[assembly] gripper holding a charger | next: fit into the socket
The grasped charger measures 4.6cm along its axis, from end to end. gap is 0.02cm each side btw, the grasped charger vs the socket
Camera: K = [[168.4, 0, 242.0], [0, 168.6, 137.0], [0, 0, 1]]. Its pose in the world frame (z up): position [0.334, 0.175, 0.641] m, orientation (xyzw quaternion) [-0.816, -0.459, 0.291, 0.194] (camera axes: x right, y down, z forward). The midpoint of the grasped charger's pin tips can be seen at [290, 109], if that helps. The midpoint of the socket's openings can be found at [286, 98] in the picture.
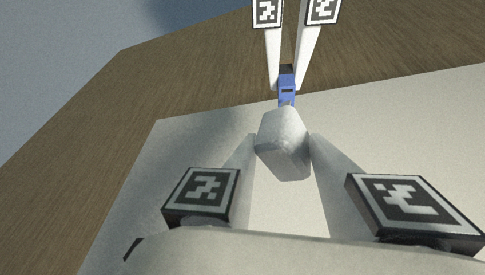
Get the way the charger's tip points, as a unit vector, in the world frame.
[-0.76, 0.63, -0.13]
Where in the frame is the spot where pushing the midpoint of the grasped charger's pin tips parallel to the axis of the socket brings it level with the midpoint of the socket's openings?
[289, 99]
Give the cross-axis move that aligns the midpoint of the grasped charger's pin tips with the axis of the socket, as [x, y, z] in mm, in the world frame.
[-1.0, -1.5, 0.8]
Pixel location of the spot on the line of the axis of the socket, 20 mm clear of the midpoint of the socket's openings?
[288, 116]
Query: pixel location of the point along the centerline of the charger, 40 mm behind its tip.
[282, 157]
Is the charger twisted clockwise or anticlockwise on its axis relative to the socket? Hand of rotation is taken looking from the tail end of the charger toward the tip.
anticlockwise
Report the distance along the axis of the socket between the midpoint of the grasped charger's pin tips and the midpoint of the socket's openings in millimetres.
11.5 mm
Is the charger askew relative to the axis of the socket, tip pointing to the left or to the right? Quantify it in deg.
right, 9°
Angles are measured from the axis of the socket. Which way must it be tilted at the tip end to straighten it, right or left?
left
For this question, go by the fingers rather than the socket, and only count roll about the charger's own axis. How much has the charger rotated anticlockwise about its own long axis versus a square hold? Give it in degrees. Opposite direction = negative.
28
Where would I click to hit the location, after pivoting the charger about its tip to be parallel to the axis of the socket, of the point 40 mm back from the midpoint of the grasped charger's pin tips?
[295, 157]
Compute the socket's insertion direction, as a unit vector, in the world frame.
[-0.85, 0.51, -0.12]
